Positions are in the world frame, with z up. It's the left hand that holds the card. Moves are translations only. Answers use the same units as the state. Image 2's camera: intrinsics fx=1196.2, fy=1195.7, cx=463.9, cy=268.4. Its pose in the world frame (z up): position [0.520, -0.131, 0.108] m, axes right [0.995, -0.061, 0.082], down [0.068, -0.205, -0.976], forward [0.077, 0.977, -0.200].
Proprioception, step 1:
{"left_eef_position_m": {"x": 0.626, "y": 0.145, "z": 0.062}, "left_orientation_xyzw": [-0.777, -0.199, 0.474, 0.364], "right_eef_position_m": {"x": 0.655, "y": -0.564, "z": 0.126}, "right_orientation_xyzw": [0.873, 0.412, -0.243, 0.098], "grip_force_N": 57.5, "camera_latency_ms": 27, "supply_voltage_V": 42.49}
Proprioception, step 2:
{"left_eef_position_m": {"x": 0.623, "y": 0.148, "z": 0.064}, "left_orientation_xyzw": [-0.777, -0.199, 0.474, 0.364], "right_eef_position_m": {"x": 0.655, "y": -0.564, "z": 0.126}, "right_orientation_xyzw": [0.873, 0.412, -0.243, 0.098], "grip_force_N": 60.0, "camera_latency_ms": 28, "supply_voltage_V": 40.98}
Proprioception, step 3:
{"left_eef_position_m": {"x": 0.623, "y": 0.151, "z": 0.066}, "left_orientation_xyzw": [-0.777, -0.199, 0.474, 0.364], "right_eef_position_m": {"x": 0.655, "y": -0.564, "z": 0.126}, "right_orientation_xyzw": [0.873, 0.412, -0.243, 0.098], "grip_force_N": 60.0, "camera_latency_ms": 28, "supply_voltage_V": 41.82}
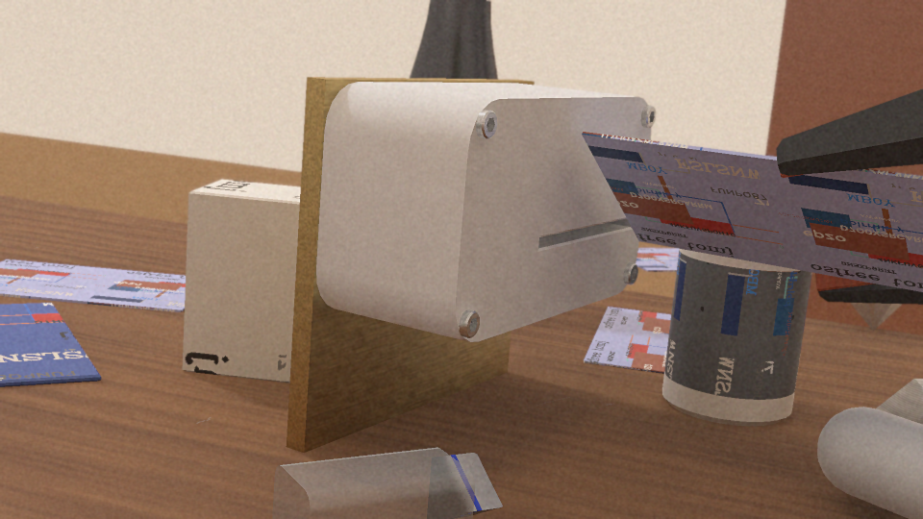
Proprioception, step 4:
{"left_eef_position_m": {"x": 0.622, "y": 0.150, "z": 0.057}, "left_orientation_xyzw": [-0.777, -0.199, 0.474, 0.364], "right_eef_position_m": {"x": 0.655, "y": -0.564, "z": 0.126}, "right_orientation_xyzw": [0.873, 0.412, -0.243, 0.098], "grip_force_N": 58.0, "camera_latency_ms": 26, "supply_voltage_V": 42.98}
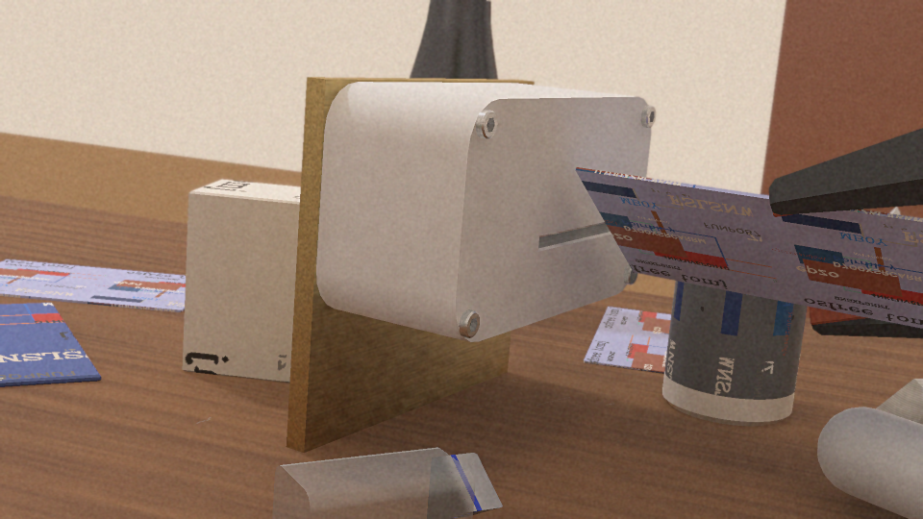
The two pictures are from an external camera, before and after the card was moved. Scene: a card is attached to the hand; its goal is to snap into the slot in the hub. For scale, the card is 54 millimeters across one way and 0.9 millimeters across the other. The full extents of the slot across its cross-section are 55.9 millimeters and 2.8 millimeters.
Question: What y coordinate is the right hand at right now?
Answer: -0.564 m

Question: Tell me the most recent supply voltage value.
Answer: 42.98 V

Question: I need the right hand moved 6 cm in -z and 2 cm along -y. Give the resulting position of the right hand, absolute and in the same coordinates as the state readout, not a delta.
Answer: {"x": 0.655, "y": -0.584, "z": 0.066}
